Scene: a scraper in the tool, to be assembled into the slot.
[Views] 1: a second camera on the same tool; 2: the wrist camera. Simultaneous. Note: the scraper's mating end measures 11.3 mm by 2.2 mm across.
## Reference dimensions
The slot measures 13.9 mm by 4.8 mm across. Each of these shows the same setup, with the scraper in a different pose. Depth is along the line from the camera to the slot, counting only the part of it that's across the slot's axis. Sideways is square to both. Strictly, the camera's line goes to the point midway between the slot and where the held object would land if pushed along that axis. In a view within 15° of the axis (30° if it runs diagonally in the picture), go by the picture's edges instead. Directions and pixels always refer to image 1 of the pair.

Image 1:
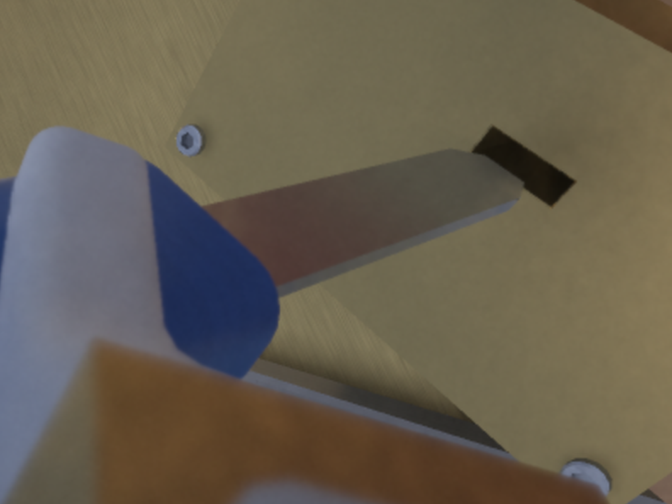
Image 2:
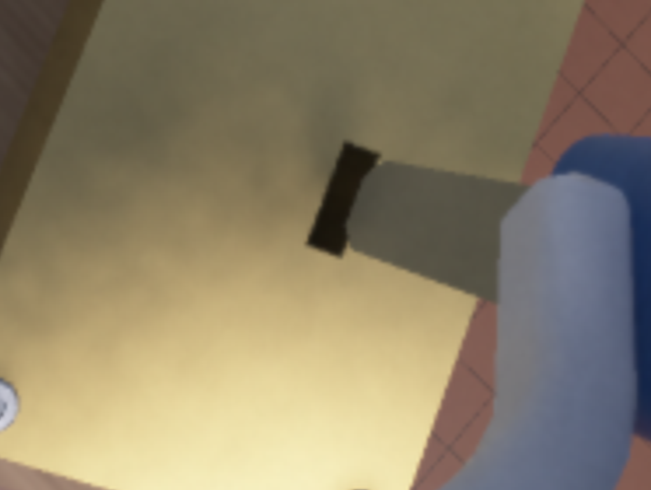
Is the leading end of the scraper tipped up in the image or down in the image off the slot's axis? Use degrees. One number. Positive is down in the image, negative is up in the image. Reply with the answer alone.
0
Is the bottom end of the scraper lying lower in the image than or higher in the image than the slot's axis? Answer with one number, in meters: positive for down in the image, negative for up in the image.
0.0000
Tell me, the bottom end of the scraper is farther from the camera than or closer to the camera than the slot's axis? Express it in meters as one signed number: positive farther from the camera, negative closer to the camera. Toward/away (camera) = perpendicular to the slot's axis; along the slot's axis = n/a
0.0000
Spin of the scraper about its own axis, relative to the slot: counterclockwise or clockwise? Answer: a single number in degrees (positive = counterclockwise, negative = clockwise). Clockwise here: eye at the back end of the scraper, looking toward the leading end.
0

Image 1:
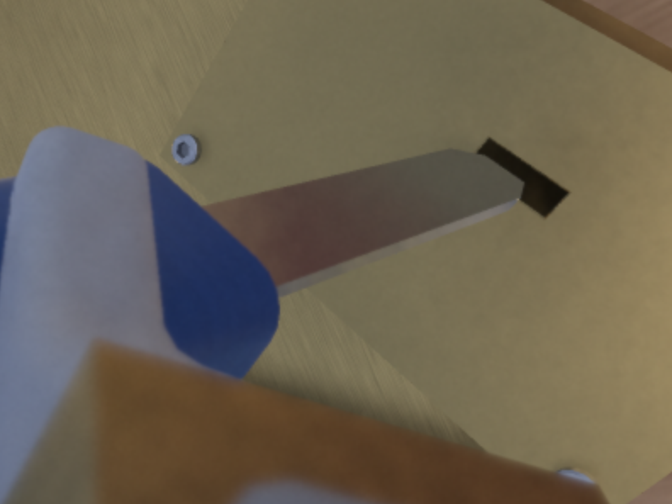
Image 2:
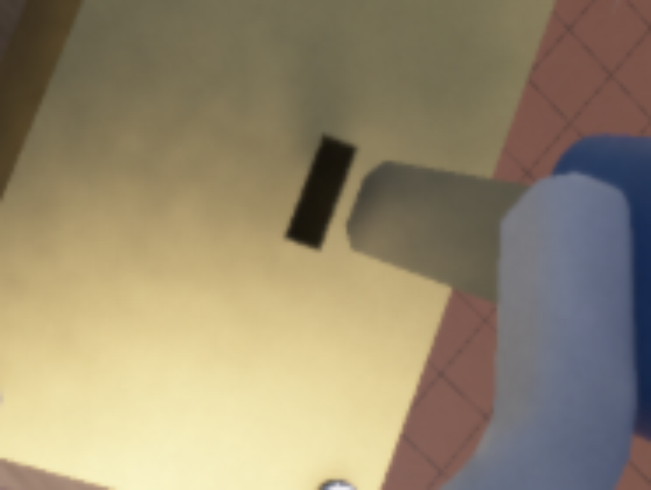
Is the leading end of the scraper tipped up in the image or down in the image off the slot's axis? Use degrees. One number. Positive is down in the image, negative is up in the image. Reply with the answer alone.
-3
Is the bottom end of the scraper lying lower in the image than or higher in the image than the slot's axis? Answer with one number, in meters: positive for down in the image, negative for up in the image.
-0.0012
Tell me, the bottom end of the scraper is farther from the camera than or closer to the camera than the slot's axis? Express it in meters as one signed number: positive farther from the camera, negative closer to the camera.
-0.0012
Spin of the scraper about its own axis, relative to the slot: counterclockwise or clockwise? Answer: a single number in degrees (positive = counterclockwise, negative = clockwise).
0

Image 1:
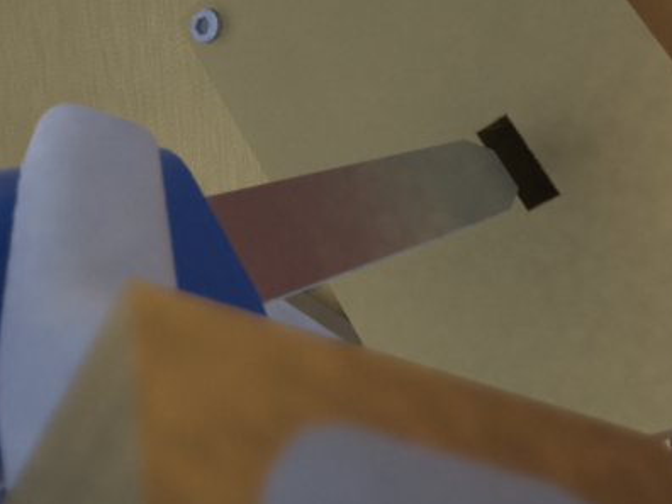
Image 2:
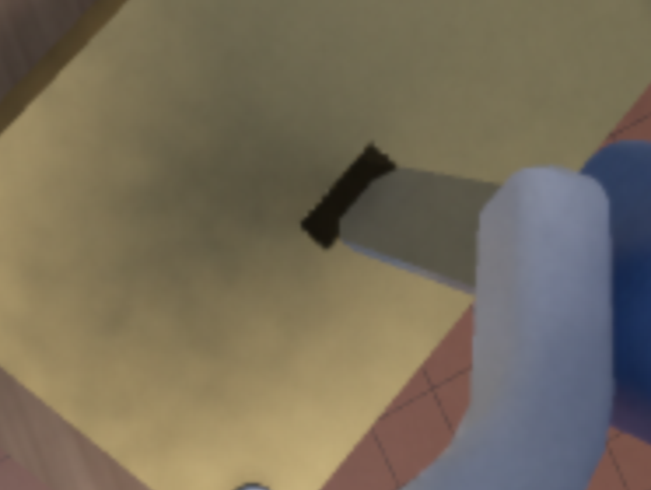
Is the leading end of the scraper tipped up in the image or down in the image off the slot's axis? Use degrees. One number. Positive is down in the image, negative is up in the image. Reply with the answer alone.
0
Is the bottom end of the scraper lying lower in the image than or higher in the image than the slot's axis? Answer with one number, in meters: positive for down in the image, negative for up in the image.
0.0006
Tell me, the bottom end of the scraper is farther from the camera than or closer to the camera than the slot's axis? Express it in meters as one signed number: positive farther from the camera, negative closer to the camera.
-0.0002
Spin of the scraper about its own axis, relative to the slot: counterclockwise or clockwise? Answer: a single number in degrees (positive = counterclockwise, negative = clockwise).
0

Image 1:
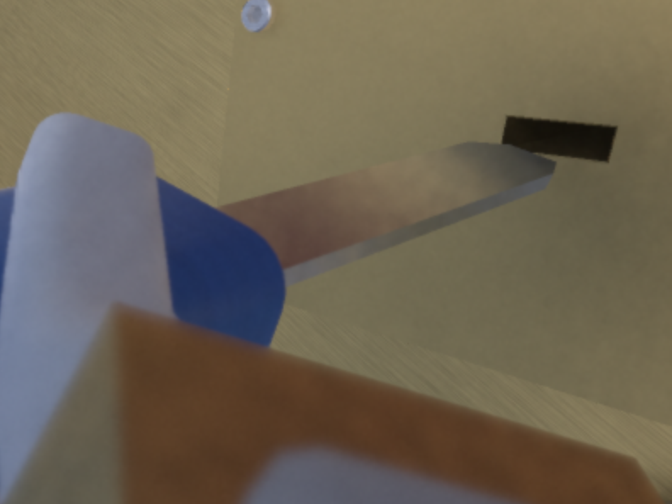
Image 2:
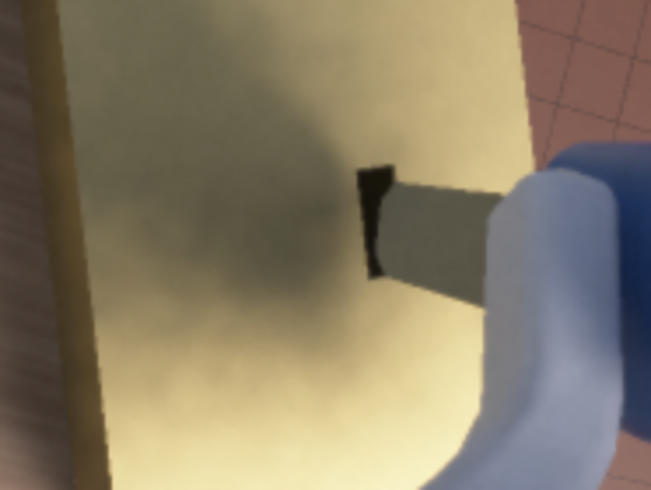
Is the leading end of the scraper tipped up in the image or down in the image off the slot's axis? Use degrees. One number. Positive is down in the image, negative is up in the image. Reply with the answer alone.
-2
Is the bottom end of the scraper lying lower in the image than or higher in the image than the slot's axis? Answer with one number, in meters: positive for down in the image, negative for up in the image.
0.0018
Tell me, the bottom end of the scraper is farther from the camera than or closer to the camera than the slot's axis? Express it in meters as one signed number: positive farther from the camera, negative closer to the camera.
0.0010
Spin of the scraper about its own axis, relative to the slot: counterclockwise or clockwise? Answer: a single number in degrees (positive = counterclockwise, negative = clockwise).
-14

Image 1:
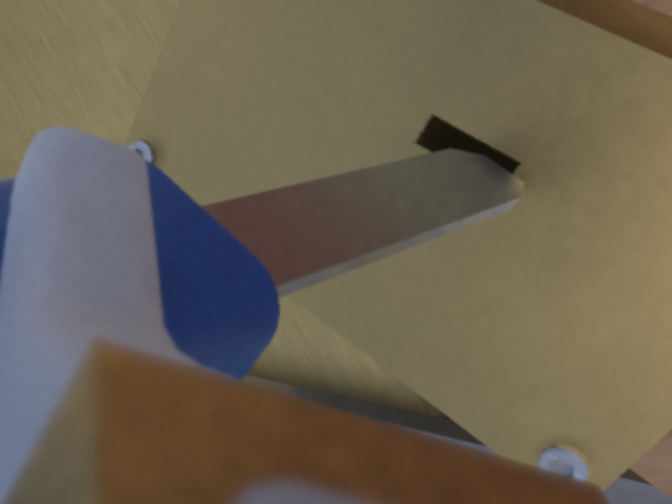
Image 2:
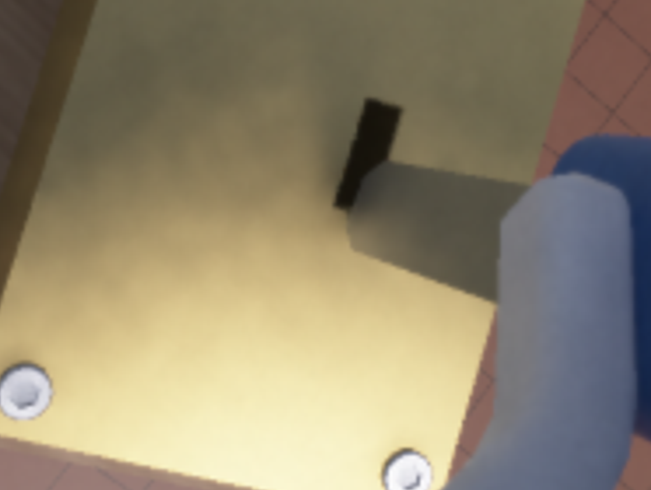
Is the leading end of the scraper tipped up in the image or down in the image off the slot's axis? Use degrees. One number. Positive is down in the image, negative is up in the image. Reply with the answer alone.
2
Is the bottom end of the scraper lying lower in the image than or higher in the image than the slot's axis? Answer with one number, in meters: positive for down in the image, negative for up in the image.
0.0045
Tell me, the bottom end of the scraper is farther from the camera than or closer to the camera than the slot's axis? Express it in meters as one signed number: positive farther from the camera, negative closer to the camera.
-0.0037
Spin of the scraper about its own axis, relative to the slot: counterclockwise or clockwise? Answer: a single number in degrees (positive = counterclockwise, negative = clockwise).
-5

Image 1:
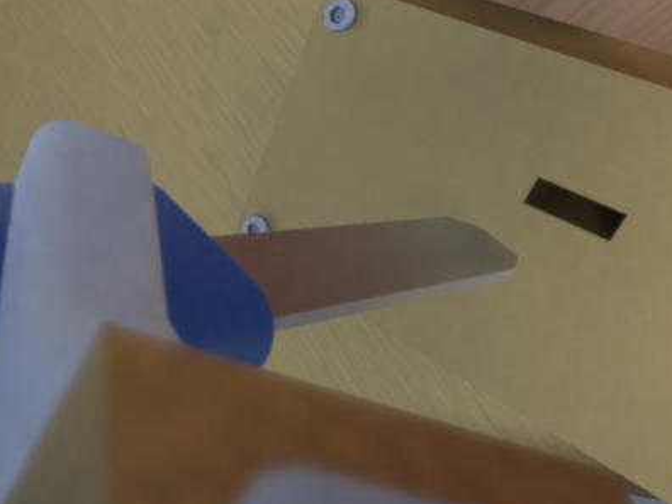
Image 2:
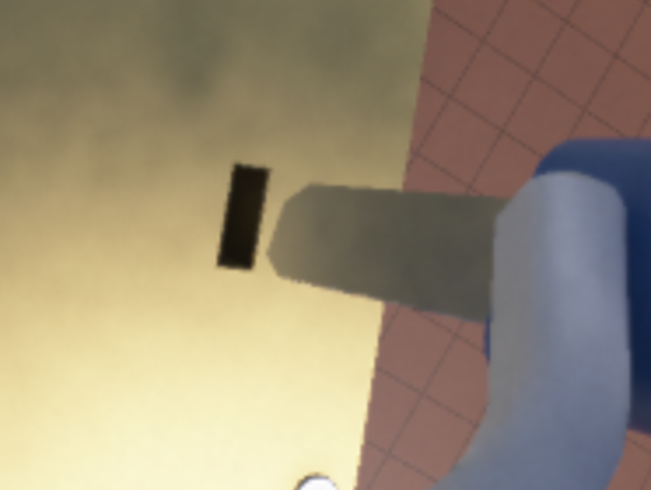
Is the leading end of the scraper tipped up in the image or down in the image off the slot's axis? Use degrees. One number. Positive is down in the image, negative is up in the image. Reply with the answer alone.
6
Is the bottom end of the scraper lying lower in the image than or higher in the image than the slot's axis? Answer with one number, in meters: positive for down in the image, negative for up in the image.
0.0004
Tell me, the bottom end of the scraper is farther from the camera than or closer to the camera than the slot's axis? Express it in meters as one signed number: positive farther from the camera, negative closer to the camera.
0.0016
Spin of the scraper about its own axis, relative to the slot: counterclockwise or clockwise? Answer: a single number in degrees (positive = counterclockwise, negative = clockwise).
-11
